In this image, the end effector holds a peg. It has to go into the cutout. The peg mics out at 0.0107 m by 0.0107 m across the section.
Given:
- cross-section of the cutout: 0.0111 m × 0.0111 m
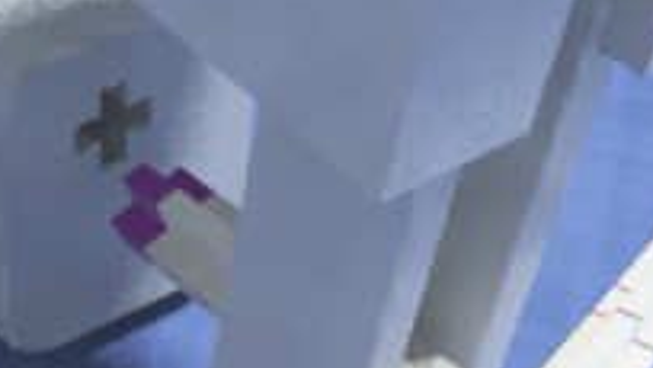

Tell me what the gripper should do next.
Tilt the peg's rear end 14 degrees away from the camera, pivoting on its leading end. Turn it 23 degrees clockwise, as seen from its rear end. Shift the peg 4.6 mm up in the image and 2.9 mm toward the camera. Then slide it straight in.
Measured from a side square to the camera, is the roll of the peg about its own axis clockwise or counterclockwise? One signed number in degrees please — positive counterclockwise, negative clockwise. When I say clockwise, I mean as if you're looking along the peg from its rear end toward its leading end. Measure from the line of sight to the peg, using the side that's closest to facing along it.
-18
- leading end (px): (148, 200)
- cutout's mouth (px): (114, 126)
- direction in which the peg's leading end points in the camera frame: [-0.47, -0.46, 0.75]
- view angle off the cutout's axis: 49 degrees
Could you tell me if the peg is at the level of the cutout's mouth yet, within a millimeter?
no
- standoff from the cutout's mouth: 8.6 mm
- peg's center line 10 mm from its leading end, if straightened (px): (201, 241)
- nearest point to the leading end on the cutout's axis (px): (159, 159)
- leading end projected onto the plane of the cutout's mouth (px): (104, 166)
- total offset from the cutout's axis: 5.4 mm
